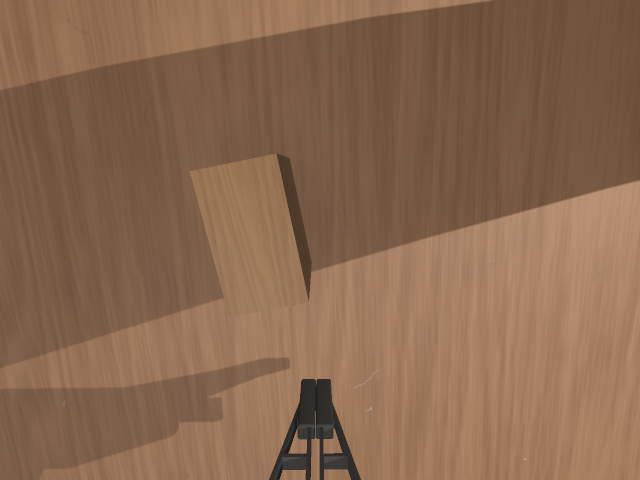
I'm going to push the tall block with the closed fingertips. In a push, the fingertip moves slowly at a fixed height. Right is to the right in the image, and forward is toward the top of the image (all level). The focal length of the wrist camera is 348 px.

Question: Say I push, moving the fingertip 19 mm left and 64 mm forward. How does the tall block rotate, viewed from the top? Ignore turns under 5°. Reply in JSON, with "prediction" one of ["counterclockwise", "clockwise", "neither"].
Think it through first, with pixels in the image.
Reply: The push goes from (316, 384) to (277, 270).
In the image, it goes mostly up.
The center of mass is at (263, 226).
The push's line passes through the center of mass.
Pushing up, through the center of mass, slides it with almost no turn.
Answer: {"prediction": "neither"}
